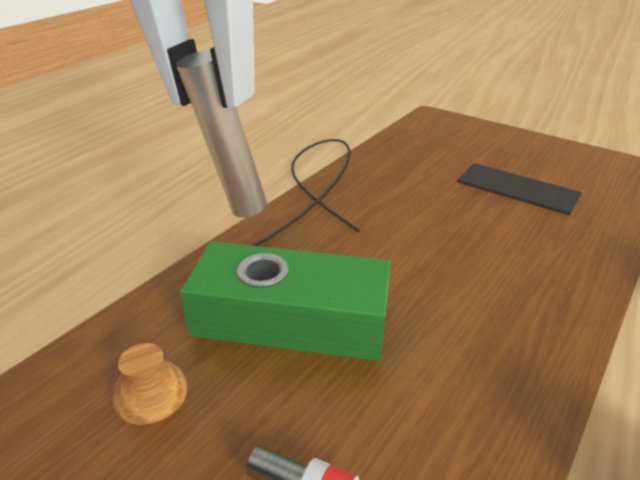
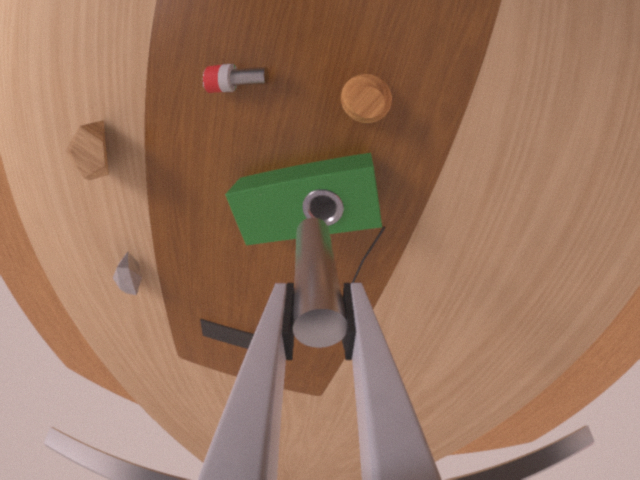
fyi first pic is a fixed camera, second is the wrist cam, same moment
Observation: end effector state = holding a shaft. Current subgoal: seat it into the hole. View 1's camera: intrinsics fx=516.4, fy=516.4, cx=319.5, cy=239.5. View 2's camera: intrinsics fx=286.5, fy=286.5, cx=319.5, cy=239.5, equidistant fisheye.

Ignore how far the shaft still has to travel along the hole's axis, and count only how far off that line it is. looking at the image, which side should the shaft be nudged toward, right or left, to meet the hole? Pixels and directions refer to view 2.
right
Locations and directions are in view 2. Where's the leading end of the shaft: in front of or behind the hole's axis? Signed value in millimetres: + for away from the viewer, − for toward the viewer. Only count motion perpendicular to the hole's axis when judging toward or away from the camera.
-8
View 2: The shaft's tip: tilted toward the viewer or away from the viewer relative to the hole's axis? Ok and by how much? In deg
away, 9°
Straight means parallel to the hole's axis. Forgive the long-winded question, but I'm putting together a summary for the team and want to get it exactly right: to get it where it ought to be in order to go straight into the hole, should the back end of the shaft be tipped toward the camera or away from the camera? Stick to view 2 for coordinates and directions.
Away
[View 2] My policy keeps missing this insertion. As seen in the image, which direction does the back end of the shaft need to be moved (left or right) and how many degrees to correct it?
Left, 7 degrees
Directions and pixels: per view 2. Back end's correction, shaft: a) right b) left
b
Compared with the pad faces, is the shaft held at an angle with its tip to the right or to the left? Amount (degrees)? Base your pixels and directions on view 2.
left, 3°
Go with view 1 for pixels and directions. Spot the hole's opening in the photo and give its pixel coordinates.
(262, 268)
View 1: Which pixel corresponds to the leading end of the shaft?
(249, 206)
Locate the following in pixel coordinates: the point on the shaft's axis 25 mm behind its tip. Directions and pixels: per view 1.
(231, 154)
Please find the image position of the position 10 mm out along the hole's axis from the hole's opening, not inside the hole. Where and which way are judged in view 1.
(261, 251)
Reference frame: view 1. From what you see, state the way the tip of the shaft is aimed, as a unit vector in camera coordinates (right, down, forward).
[0.20, 0.76, 0.62]
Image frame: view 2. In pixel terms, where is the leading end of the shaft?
(312, 232)
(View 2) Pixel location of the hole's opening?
(322, 208)
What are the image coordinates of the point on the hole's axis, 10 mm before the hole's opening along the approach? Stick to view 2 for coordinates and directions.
(321, 217)
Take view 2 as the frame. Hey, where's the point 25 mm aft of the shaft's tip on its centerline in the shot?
(315, 260)
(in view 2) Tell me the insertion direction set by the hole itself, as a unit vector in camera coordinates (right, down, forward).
[0.10, -0.56, 0.82]
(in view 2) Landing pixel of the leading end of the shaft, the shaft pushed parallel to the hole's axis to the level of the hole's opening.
(321, 196)
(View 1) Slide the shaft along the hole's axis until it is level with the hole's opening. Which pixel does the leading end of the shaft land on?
(256, 278)
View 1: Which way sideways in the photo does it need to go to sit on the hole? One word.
right
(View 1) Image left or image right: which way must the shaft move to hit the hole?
Image right
